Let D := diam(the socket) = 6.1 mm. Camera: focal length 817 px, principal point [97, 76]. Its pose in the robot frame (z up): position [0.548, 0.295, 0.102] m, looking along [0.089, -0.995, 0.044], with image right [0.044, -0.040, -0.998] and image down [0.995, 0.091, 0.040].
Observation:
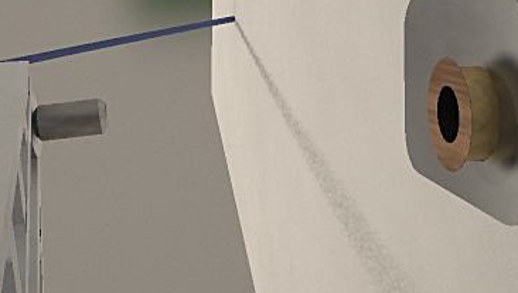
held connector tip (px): [106, 115]
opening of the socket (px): [448, 114]
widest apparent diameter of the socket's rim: 58 px
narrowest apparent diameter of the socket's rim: 22 px
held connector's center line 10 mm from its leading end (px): [41, 123]
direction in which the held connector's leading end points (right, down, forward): [0.99, -0.12, -0.08]
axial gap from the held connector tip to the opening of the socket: 37 mm
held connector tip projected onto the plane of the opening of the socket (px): [356, 105]
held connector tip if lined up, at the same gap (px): [95, 127]
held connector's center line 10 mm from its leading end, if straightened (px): [40, 117]
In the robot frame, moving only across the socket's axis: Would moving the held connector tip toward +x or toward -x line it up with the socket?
-x
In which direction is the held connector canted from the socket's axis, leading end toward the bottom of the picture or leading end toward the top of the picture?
up
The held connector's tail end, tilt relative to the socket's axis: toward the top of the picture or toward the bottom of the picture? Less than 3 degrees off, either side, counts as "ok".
down
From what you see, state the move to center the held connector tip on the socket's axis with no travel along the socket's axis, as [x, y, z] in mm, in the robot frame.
[-3.6, 35.4, 0.0]
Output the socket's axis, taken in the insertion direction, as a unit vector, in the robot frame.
[0.00, 0.00, -1.00]
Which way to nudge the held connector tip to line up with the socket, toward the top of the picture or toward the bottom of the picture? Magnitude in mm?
1 mm down
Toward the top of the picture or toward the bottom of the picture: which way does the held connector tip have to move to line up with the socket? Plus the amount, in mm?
1 mm down
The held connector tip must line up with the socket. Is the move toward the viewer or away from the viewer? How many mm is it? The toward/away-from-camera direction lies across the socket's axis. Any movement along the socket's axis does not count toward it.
36 mm toward
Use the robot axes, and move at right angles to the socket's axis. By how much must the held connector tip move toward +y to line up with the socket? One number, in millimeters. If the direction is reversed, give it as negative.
35
